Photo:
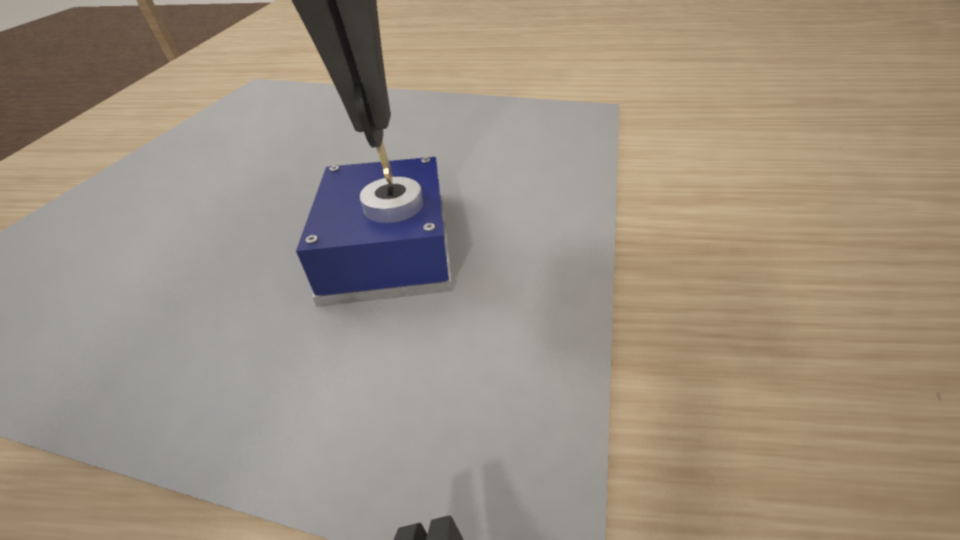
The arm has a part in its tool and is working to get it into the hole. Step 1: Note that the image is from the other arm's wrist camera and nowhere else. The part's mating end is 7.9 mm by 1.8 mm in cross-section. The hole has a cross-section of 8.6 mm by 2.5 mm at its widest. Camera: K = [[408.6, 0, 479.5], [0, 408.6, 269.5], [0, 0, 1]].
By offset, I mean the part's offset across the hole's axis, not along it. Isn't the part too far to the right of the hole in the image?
Yes
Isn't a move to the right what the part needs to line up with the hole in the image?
No
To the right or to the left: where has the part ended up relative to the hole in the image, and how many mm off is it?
To the right, 0.9 mm
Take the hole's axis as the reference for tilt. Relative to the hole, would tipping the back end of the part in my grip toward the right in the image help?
Yes
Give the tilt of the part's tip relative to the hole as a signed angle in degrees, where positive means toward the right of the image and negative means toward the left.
+4°
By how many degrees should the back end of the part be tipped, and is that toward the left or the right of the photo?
4°, toward the right.
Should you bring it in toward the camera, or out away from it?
In toward the camera
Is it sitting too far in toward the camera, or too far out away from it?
Too far out away from it
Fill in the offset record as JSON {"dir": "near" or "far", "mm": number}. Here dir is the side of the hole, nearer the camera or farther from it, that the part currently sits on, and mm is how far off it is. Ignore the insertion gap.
{"dir": "far", "mm": 4.9}
